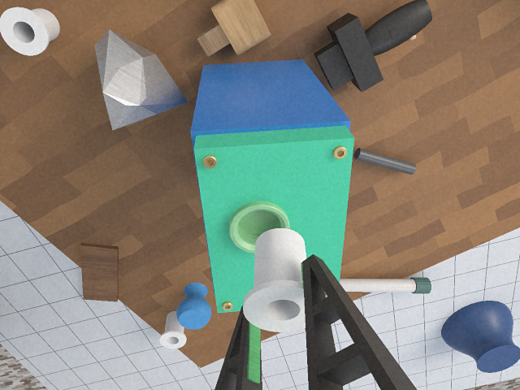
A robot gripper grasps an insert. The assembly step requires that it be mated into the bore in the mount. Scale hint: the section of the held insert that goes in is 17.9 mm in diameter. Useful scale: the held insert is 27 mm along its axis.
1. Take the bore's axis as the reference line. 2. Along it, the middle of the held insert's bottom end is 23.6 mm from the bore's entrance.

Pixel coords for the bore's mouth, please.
(259, 230)

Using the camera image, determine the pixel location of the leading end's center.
(279, 246)

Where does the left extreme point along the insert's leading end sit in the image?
(255, 248)

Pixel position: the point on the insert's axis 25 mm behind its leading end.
(282, 305)

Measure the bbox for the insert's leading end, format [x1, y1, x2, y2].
[255, 228, 304, 262]

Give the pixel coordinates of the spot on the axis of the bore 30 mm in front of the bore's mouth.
(266, 281)

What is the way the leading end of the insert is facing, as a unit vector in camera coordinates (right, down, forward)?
[0.01, -0.63, 0.78]

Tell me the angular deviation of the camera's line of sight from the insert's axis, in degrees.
47°

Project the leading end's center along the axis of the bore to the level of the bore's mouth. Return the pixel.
(272, 209)

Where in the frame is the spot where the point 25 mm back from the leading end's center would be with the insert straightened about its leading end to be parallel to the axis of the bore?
(290, 298)

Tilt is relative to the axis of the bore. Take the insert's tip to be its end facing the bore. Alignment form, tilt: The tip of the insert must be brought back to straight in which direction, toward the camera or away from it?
The tip must be brought back 6° away from the camera.

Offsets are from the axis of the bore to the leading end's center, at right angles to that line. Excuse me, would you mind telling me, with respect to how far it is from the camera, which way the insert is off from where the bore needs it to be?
Too near the camera

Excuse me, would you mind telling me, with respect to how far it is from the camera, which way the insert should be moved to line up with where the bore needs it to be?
Farther from the camera

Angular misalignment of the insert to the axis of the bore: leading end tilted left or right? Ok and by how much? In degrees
right, 6°

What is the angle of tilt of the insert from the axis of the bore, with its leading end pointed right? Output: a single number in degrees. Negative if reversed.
+6

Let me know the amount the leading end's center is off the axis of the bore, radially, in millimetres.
12 mm
